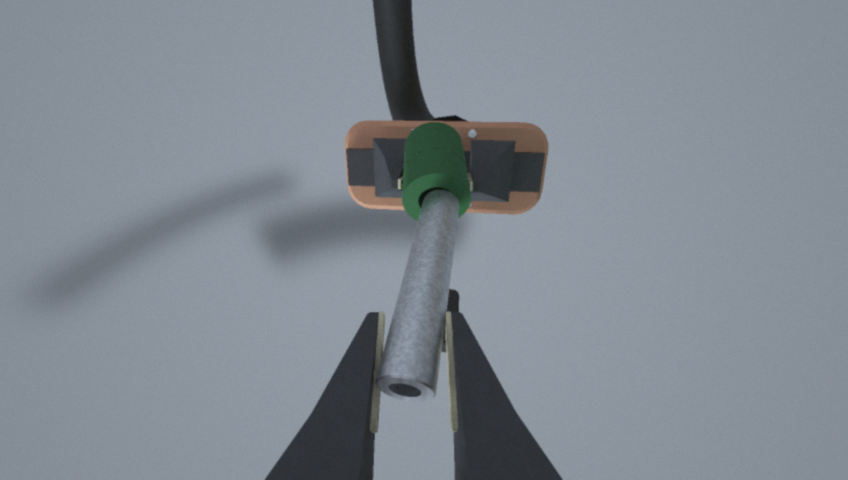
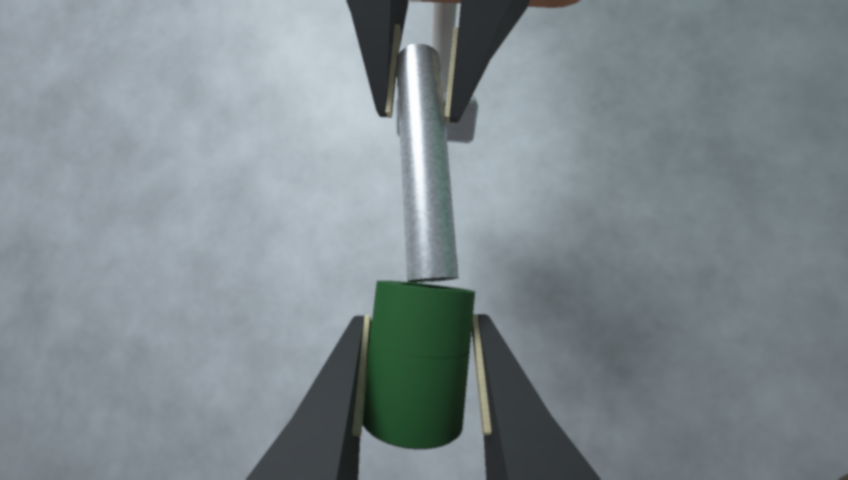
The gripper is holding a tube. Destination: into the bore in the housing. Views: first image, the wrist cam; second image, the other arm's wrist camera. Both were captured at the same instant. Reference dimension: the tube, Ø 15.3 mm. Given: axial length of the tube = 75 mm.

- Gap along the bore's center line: 2.0 mm
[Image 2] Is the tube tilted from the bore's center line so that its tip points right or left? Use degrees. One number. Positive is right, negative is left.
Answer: 10
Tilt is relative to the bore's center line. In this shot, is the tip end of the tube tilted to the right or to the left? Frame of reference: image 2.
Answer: It's tilted to the right.
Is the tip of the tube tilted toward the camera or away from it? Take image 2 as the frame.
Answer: toward
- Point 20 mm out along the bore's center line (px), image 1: (438, 237)
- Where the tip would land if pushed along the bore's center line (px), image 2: (432, 286)
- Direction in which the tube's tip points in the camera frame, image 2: [0.06, 0.98, -0.20]
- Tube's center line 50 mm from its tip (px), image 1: (421, 305)
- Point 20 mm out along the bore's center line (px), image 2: (432, 219)
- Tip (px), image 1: (441, 205)
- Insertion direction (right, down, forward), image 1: [-0.01, -0.77, 0.63]
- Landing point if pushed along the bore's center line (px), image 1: (440, 201)
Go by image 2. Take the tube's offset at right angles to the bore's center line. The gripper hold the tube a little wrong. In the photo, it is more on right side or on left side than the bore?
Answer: Right side
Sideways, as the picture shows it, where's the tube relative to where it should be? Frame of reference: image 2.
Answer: Too far right
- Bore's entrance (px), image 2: (425, 285)
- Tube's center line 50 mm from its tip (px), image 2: (422, 126)
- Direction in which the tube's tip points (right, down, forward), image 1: [0.16, -0.69, 0.71]
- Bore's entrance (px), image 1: (436, 201)
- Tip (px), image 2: (432, 279)
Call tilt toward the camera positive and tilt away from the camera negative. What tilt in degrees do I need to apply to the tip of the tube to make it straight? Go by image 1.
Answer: +7°
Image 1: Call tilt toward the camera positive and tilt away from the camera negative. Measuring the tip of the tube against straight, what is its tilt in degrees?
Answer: -7°
